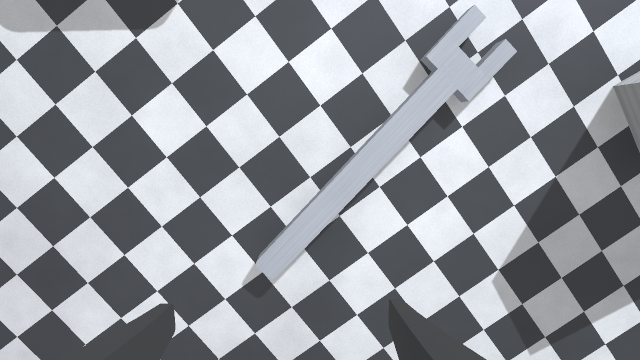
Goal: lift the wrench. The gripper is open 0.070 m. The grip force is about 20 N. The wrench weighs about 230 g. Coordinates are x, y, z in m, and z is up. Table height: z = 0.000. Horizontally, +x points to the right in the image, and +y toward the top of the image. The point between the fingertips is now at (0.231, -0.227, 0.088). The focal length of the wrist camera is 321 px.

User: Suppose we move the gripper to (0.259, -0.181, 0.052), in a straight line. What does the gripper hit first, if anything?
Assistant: Nothing

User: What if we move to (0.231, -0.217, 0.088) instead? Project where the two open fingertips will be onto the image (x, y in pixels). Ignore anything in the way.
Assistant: (172, 287) and (389, 283)

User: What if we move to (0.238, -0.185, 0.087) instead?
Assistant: (191, 188) and (415, 185)

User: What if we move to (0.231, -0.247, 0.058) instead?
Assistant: (207, 317) and (370, 314)
